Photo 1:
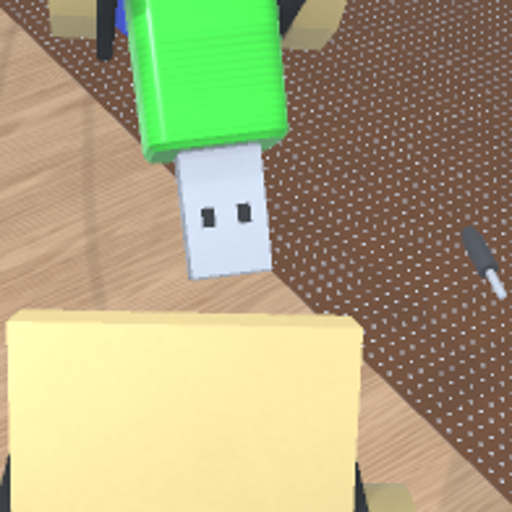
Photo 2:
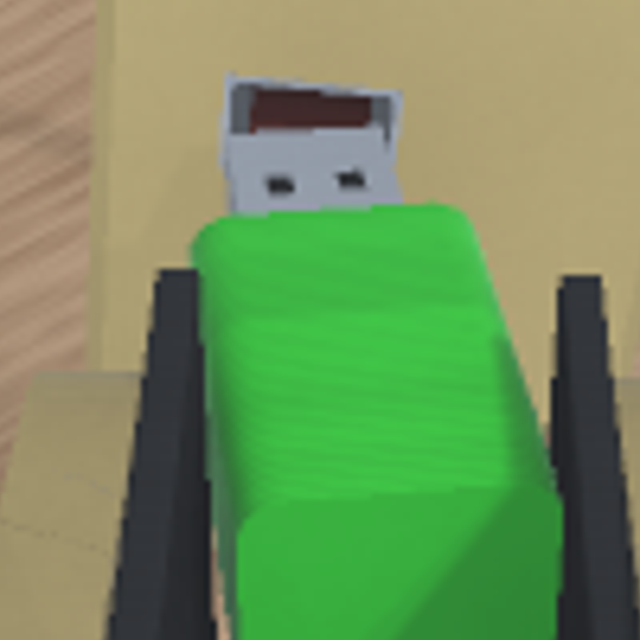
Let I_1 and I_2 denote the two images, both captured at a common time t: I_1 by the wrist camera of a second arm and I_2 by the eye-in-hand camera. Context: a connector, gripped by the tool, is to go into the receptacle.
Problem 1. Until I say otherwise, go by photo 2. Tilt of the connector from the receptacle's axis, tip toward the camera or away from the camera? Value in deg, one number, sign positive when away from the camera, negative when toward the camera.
3

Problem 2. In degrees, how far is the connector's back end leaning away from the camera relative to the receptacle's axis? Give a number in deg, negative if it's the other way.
-3

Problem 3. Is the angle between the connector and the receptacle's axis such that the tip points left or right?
left

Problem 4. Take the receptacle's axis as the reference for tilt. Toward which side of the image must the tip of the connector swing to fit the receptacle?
Right
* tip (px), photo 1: x=227, y=276
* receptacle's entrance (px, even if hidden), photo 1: x=225, y=315
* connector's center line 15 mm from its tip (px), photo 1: x=210, y=118
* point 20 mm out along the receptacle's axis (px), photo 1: x=230, y=106
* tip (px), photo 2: x=303, y=191
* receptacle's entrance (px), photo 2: x=307, y=154
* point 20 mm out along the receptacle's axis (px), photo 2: x=295, y=376
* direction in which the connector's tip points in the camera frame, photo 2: [-0.15, -0.61, 0.78]
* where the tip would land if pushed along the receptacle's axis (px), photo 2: x=305, y=152
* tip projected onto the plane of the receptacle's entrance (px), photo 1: x=226, y=315

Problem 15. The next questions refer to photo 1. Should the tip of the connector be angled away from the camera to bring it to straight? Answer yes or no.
no
